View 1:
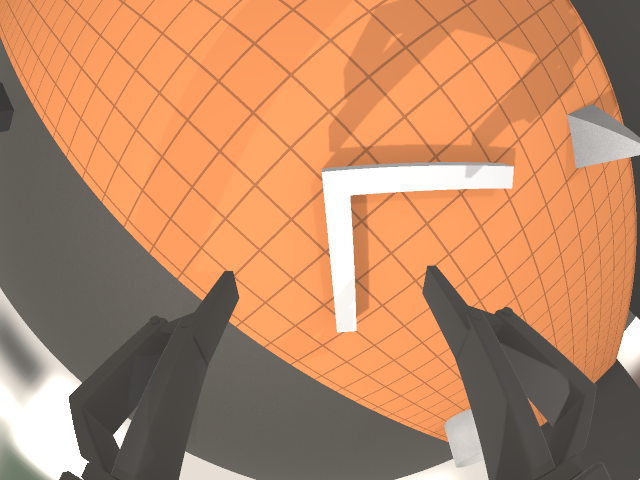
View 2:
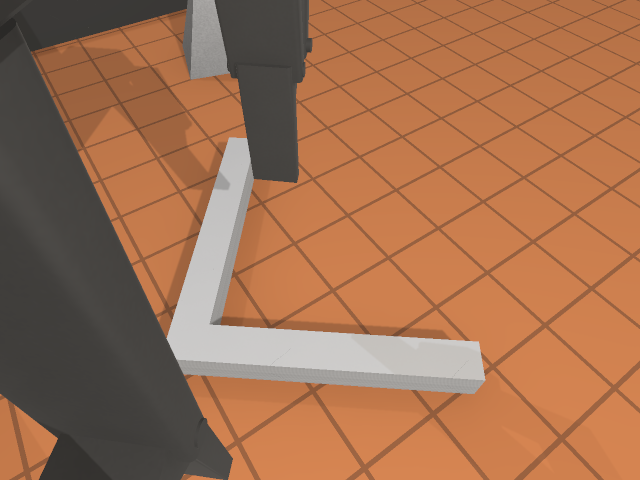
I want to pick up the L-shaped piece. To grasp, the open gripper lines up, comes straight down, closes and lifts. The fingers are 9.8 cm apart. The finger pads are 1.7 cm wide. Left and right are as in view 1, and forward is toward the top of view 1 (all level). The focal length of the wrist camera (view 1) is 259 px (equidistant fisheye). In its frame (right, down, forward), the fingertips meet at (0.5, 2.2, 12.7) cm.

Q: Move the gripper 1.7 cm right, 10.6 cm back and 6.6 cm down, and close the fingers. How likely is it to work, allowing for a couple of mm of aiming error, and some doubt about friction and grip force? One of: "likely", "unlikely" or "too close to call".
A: unlikely

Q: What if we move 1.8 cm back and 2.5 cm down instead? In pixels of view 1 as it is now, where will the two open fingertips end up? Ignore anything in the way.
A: (252, 287) and (406, 283)

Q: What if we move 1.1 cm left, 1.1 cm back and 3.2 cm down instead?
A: (237, 271) and (388, 267)

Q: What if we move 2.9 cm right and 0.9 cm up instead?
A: (287, 297) and (477, 287)

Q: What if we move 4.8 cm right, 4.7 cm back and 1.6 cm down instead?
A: (327, 333) and (464, 322)
